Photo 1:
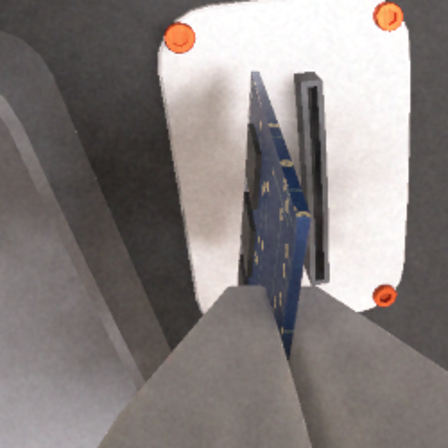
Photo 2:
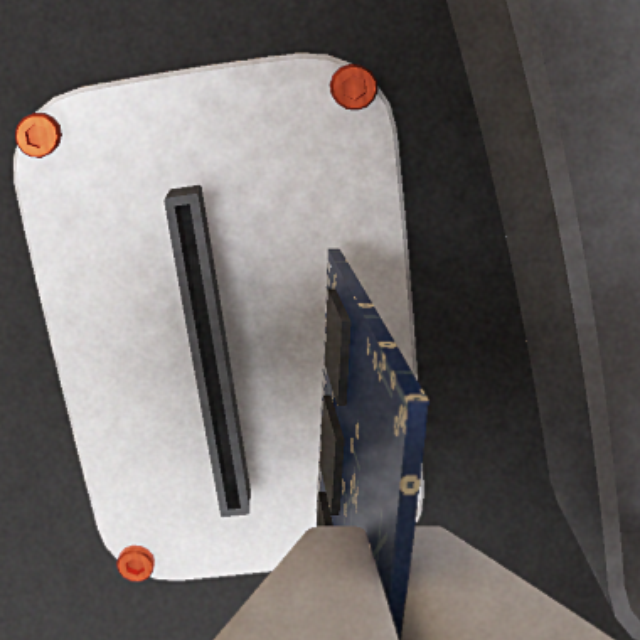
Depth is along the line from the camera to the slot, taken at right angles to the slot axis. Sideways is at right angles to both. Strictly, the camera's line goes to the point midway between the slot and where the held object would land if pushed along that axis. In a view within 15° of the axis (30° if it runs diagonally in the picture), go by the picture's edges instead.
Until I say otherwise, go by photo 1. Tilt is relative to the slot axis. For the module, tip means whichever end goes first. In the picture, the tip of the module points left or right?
right

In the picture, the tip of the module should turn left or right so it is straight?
left

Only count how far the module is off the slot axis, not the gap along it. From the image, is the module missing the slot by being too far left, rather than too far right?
Yes

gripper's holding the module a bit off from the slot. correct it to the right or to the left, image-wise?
to the right

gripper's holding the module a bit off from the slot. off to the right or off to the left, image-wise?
to the left

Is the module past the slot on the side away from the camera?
No

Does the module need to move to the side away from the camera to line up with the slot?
Yes

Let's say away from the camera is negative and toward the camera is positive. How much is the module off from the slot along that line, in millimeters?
+11.6 mm

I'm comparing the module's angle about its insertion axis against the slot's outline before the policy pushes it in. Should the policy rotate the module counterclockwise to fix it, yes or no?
Yes.

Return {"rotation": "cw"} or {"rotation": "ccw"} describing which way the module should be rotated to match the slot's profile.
{"rotation": "ccw"}
